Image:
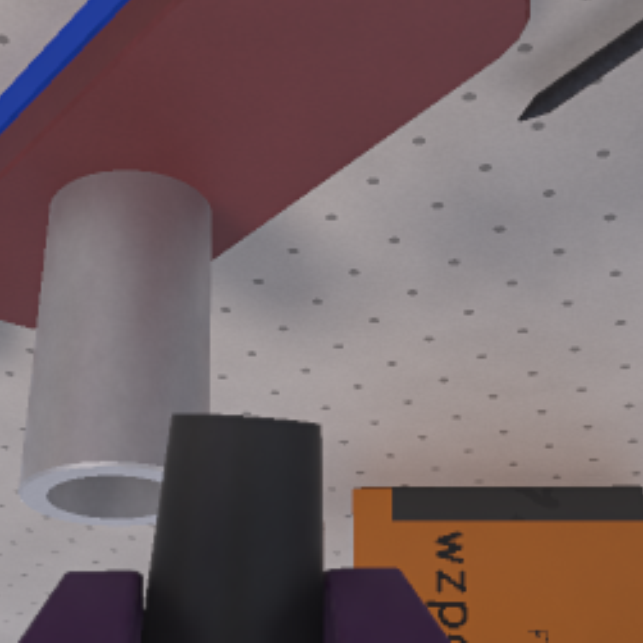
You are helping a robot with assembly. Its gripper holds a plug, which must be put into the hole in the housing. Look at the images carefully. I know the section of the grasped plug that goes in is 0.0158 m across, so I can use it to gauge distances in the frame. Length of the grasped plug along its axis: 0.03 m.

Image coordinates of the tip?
(246, 419)
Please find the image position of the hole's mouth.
(114, 498)
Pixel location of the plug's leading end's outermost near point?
(249, 416)
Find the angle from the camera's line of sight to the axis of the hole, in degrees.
73°
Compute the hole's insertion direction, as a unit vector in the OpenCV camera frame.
[-0.01, -0.77, 0.64]
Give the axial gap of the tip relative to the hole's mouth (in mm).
4.8 mm
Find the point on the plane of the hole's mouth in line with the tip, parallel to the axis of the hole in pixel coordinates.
(245, 370)
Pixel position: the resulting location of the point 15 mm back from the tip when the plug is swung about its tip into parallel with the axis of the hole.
(248, 594)
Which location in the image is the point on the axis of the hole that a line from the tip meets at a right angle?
(111, 540)
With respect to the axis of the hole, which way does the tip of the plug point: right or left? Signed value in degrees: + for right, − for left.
3
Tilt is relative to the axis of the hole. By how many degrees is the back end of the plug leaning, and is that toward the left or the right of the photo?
3°, toward the left.
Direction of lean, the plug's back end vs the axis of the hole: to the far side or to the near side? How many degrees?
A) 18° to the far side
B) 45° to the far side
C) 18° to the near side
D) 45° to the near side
A
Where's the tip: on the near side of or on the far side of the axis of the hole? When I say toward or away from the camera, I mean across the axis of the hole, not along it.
Near side
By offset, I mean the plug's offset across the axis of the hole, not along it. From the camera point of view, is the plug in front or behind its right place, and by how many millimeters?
In front, 38.2 mm
